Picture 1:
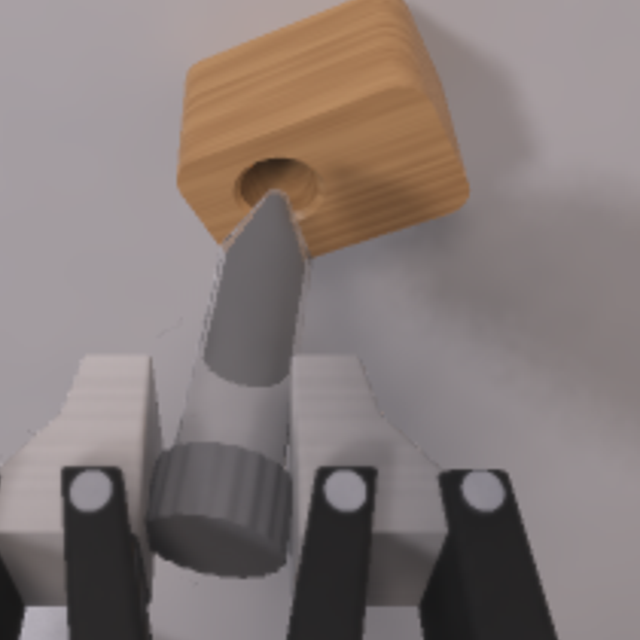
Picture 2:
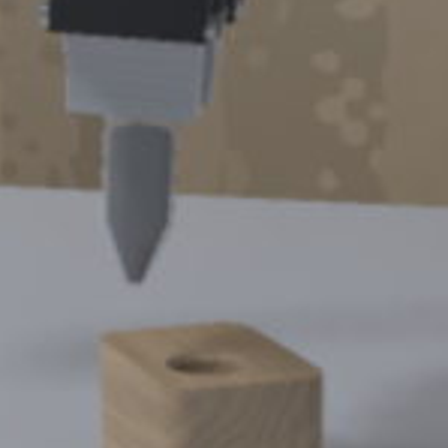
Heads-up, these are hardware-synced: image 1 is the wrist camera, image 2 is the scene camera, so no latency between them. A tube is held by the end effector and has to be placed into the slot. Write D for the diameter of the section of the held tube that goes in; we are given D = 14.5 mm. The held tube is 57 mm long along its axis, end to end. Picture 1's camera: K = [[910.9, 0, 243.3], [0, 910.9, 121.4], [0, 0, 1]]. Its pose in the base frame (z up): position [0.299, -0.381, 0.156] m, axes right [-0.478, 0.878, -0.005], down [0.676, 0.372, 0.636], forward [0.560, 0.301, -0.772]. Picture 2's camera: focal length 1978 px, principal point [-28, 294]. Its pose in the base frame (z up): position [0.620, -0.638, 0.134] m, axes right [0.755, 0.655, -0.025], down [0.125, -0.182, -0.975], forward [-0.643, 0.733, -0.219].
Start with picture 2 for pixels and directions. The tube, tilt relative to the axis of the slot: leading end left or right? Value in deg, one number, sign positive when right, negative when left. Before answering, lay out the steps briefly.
Leading end at [134, 284]
30 mm back along its center line: [141, 141]
If it were straight, that would be at [133, 135]
The difference has a component of 8.6 px right
At about 5.12 px/mm, that's 8.6 / 5.12 = 1.7 mm
Its back end leans asin(1.7 / 30) = 3° that way, so its leading end points left
Answer: -3
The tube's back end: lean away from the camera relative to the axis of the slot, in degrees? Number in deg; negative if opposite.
-10
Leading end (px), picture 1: [277, 196]
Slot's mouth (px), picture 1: [279, 191]
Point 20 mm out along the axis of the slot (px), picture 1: [282, 272]
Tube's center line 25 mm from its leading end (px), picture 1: [253, 323]
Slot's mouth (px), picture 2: [208, 363]
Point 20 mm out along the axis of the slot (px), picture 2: [208, 266]
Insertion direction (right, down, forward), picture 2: [0.03, 0.98, 0.22]
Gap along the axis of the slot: 16.3 mm
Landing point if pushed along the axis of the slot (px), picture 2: [134, 362]
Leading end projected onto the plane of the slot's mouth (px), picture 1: [275, 132]
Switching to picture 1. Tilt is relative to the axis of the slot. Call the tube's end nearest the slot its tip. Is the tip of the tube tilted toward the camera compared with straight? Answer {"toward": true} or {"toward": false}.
{"toward": true}
